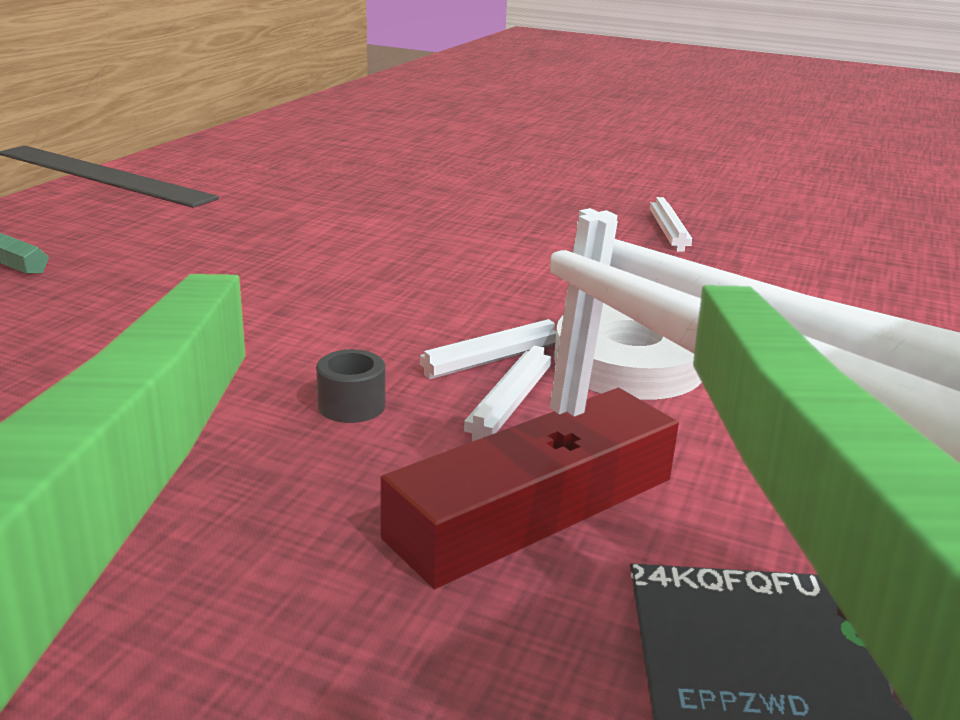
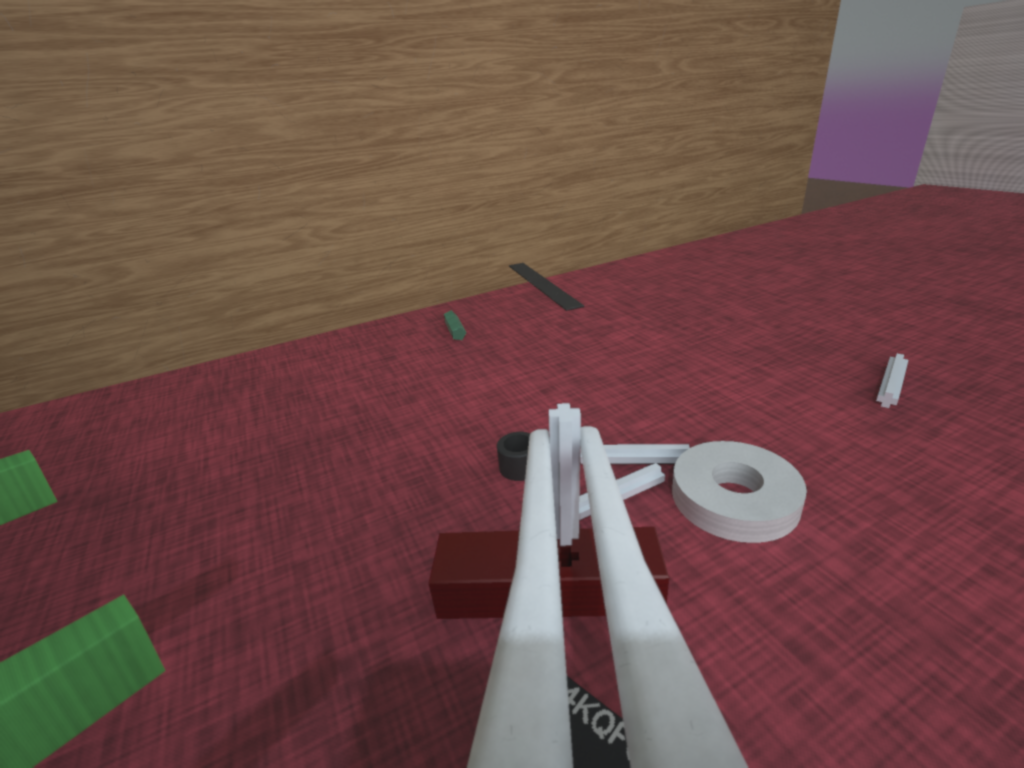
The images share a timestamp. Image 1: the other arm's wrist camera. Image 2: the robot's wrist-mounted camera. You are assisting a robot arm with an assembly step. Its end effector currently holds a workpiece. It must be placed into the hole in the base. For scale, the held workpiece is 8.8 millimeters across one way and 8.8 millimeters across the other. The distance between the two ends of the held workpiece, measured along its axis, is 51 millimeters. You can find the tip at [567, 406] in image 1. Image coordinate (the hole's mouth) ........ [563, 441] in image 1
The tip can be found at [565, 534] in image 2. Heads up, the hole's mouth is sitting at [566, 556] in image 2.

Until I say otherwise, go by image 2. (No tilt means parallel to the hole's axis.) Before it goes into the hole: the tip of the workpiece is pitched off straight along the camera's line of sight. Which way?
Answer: Away from the lens

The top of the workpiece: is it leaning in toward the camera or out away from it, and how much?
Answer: In toward the camera, 3.1 degrees

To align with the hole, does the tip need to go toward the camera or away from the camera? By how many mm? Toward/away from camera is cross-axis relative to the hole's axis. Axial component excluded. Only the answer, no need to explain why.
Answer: 0.0 mm

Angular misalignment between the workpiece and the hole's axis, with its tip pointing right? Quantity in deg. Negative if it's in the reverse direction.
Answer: -1.6

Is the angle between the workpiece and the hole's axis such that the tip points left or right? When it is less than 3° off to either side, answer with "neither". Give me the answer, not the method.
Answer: neither

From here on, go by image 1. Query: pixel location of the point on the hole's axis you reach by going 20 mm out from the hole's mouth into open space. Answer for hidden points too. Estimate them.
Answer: [570, 372]

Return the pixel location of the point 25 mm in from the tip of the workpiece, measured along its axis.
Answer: [581, 317]

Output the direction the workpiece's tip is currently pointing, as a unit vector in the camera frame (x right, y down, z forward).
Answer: [-0.10, 0.87, 0.48]

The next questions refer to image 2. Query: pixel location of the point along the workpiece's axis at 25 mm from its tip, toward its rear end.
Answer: [564, 479]

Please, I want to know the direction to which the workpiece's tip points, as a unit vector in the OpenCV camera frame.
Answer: [0.06, 0.84, 0.54]

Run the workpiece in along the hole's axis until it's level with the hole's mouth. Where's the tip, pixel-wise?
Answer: [566, 556]

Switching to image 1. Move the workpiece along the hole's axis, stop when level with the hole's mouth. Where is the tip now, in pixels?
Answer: [563, 441]

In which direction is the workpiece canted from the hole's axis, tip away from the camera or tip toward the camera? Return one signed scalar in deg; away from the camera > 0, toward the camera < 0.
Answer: 1.1
